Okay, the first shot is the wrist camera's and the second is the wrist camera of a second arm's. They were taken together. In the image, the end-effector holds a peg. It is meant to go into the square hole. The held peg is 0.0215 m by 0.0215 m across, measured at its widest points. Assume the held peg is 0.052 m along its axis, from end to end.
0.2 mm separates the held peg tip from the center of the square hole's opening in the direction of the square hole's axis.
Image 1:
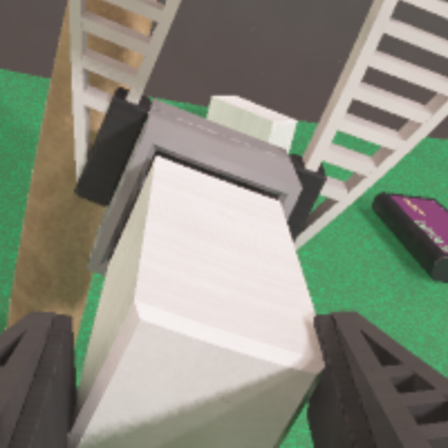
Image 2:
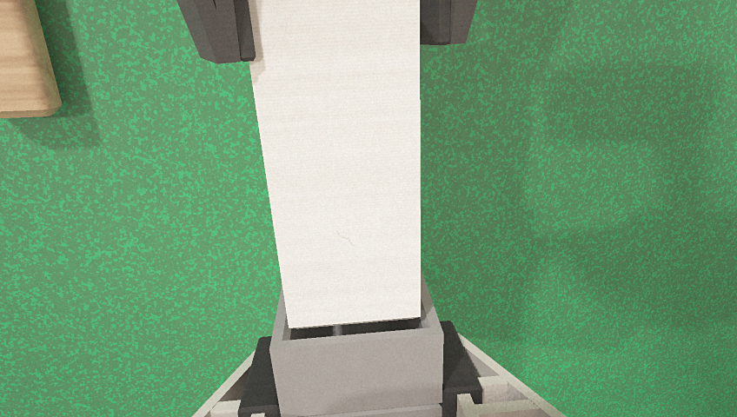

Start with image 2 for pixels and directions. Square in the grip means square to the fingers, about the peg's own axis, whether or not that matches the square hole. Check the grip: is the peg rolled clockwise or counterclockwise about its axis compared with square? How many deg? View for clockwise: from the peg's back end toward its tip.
clockwise, 22.4 degrees

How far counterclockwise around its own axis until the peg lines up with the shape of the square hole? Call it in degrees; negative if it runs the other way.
0.0

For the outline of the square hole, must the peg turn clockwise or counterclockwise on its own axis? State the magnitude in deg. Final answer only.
0.0 degrees
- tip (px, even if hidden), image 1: (193, 232)
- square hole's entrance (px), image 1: (192, 231)
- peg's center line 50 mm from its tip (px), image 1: (193, 407)
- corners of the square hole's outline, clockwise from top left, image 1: (155, 151), (280, 197), (227, 305), (107, 262)
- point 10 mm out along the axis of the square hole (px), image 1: (192, 256)
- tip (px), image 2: (353, 291)
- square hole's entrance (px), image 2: (353, 292)
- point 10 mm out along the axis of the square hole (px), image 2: (350, 244)
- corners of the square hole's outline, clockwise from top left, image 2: (298, 266), (403, 258), (423, 324), (288, 336)
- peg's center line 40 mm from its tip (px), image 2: (336, 66)
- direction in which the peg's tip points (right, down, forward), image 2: [0.05, 0.92, 0.39]
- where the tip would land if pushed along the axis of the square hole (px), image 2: (353, 292)
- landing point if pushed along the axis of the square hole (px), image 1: (193, 232)
